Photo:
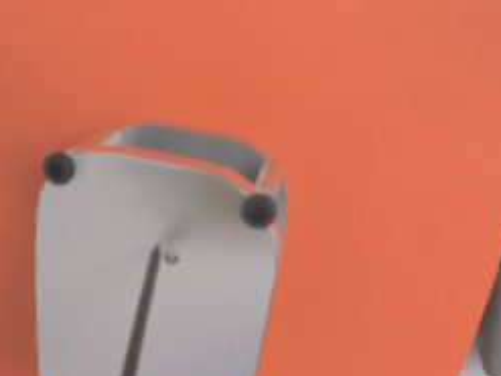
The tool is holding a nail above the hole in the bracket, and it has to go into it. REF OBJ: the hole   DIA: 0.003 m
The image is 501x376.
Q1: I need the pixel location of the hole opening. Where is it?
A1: [170, 257]
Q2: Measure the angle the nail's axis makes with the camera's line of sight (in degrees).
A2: 35 degrees
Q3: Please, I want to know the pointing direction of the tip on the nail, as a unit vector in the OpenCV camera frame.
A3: [0.00, -0.27, 0.96]
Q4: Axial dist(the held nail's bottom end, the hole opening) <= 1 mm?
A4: Yes
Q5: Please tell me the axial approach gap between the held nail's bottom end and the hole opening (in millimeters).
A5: 0 mm
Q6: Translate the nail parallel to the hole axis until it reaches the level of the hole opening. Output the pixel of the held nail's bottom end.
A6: [158, 244]
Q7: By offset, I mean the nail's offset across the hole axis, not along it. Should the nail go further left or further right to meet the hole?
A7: right
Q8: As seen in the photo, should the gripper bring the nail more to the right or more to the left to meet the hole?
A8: It should bring it more to the right.
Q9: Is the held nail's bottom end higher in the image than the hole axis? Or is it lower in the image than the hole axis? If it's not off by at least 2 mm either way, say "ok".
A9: Higher
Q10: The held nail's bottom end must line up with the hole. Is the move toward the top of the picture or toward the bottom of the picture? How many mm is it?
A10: Down, 3 mm
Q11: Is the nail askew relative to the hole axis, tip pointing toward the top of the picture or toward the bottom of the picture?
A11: Up
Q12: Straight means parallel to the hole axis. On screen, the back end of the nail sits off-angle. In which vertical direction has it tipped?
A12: Down
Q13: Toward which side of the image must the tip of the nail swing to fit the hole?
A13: Right
